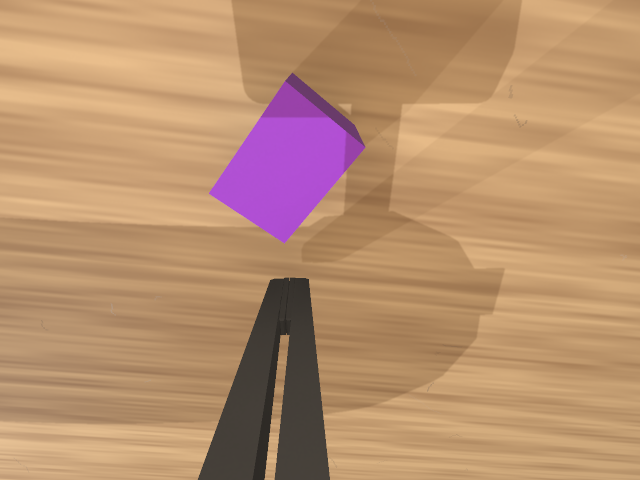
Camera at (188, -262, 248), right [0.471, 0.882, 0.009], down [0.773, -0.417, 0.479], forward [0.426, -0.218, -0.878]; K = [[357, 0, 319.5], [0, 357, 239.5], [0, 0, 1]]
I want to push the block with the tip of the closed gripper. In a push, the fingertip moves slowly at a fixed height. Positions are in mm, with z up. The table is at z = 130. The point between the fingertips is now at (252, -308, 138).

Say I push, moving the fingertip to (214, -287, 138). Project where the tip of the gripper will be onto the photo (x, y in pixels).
(289, 171)

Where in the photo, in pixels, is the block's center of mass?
(288, 156)

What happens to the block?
It slides along with almost no turn.
